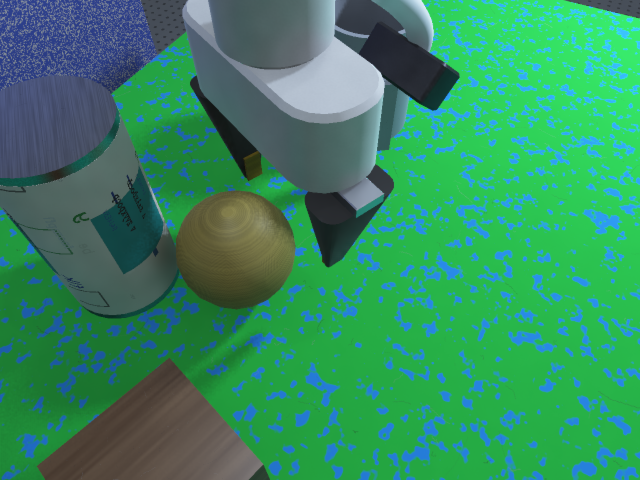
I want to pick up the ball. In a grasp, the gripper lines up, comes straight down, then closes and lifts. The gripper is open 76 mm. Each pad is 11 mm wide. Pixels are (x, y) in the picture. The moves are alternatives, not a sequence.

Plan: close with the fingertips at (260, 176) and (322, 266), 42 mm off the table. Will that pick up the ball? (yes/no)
no

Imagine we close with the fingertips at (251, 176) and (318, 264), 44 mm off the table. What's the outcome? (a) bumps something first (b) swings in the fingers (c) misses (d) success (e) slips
e

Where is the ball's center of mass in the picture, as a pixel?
(236, 249)
